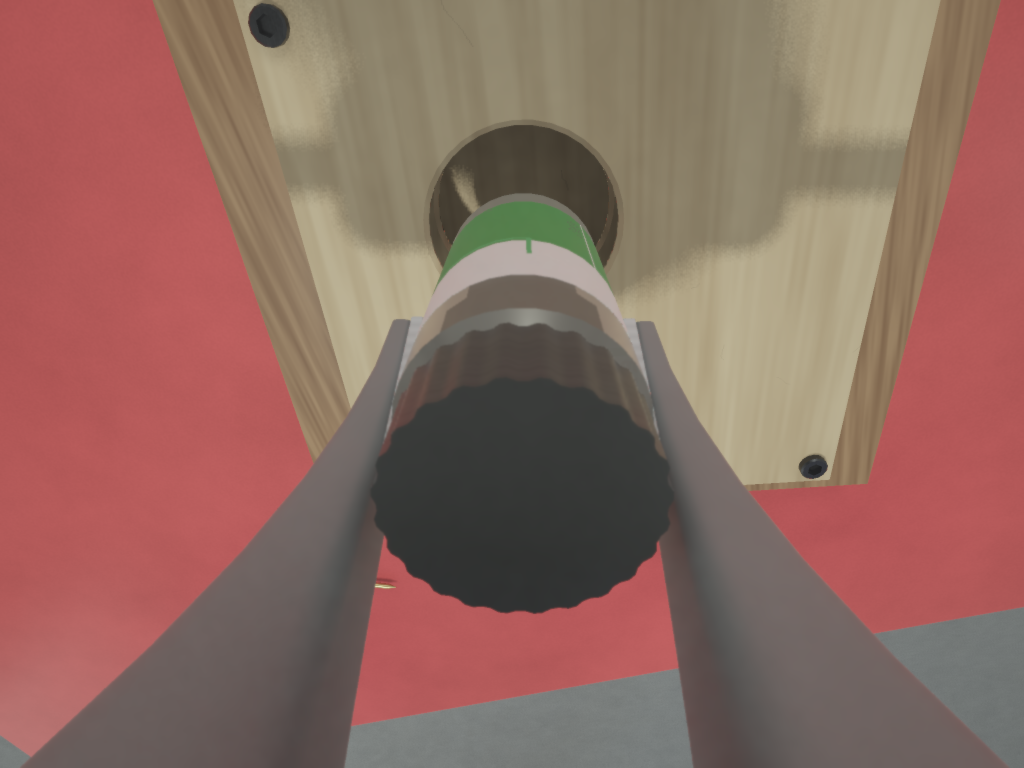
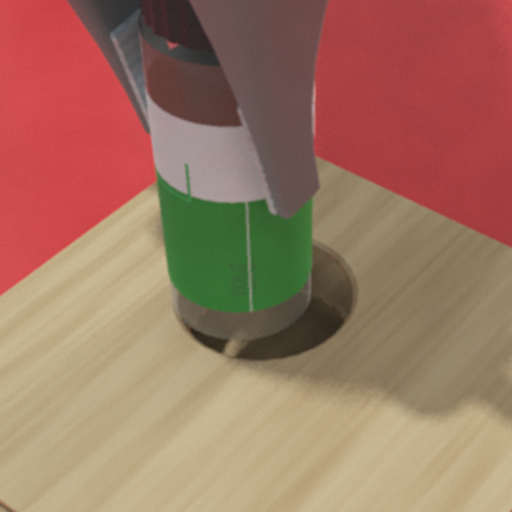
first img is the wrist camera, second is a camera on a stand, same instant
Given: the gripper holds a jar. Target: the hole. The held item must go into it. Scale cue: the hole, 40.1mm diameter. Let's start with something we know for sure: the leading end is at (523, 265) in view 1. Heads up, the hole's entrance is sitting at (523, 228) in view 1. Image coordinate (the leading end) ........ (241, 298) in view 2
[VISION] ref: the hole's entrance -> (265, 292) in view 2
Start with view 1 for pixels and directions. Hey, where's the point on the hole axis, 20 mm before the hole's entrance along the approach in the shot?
(522, 260)
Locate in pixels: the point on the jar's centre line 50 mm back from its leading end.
(522, 375)
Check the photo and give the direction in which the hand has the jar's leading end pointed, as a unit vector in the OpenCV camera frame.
[0.02, -0.48, 0.88]
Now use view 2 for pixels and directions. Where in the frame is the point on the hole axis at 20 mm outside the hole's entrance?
(259, 222)
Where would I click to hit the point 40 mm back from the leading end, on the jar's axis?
(233, 139)
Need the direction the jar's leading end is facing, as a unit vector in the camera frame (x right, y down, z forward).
[-0.02, 0.63, 0.78]
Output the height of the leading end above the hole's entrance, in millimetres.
3 mm
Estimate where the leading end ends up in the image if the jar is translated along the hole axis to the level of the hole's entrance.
(242, 309)
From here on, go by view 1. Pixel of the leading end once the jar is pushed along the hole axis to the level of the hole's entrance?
(523, 260)
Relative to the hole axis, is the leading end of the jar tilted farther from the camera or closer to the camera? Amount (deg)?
farther, 2.8°
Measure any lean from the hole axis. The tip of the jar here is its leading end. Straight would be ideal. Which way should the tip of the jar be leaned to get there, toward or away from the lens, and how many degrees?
Toward the lens, 2.8°
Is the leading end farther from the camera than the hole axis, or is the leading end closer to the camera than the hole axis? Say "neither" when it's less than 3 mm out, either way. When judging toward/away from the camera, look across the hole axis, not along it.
farther
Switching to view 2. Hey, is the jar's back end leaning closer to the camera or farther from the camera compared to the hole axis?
farther
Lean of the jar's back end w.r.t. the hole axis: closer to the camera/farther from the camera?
farther
